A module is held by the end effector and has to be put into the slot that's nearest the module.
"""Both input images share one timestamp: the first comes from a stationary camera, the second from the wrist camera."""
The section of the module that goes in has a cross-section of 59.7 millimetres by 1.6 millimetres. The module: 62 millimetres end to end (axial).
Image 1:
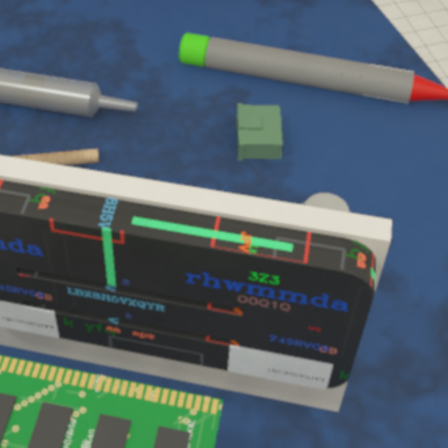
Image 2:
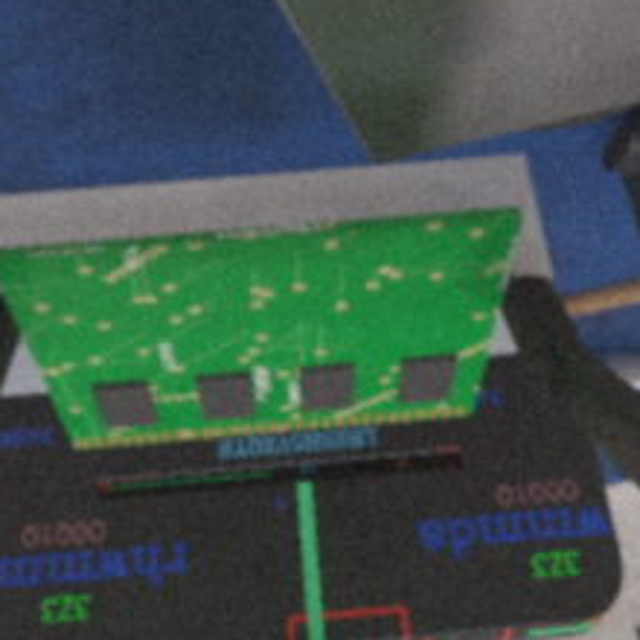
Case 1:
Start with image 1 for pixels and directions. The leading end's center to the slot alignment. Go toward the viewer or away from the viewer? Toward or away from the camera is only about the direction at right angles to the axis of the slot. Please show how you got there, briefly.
Image 1: leading end at (101, 376), slot at (126, 291)
Image 2: leading end at (274, 426), slot at (279, 474)
Let g be the gap along the axis, d the offset away from image 1's camera, and s the offset to the right in image 1
s ≈ -0.1 mm
In image 1 it looks 21.1 mm out along the axis: 0.86 g + 0.51 d = 21.1
In image 2 it looks 6.6 mm out along the axis: 0.29 g + 0.93 d + 0.2 s = 6.6
Solving: g = 24.9 mm, d = -0.7 mm
=> Away

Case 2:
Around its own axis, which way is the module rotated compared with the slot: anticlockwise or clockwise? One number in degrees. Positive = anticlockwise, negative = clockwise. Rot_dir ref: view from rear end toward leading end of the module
0

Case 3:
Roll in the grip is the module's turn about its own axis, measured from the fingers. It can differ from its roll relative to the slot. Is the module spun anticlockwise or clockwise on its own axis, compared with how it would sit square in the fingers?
Anticlockwise
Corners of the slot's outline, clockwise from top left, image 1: (15, 268), (242, 309), (241, 315), (17, 274)
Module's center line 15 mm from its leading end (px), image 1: (84, 434)
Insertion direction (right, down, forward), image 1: [0.21, -0.72, 0.66]
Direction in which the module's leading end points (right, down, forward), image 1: [0.21, -0.72, 0.66]
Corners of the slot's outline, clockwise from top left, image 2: (97, 481), (458, 449), (461, 467), (96, 499)
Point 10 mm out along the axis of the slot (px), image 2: (277, 454)
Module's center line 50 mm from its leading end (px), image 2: (261, 280)
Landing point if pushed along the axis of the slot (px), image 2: (279, 479)
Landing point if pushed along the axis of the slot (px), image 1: (127, 289)
